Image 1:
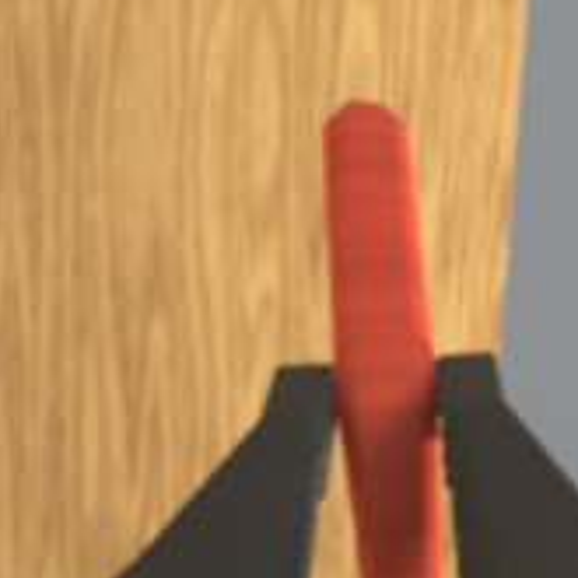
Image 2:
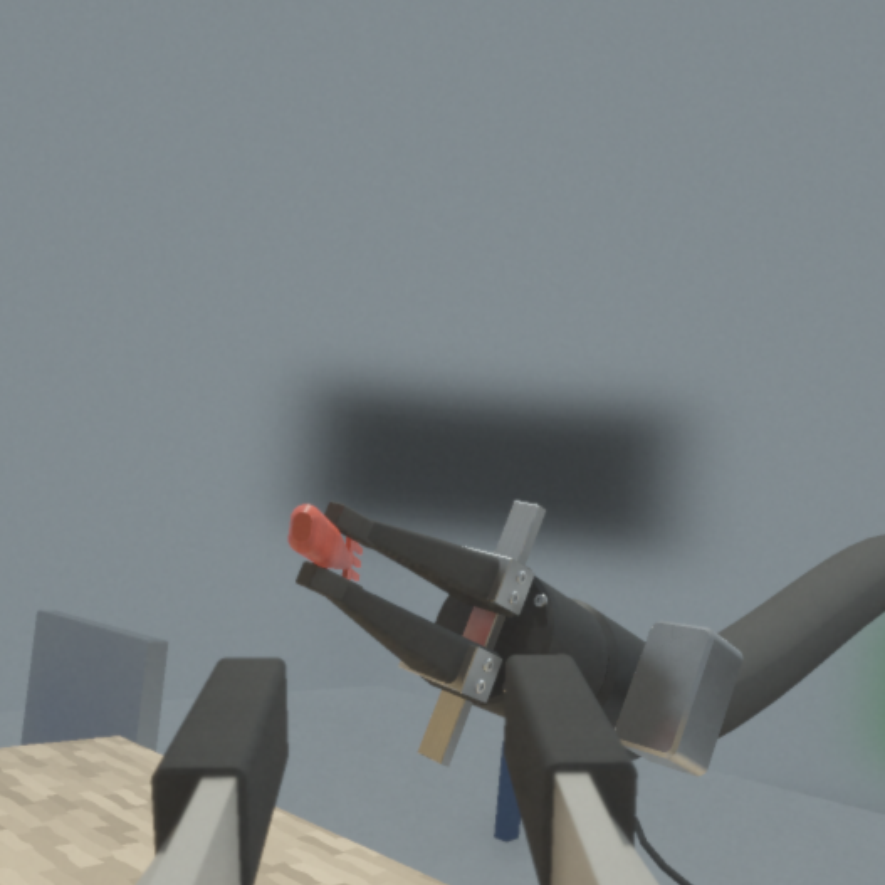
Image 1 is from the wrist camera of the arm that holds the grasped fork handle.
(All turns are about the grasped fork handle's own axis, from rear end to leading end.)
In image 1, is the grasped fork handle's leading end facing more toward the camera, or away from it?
Away

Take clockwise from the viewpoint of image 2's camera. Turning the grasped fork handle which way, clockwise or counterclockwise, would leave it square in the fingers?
Clockwise

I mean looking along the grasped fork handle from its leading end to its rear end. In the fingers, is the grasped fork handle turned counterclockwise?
Yes

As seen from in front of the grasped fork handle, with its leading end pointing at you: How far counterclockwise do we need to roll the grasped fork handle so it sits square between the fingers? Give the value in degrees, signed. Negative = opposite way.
-16

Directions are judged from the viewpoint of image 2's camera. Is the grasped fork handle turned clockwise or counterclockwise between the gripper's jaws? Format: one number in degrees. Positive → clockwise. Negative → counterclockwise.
-16
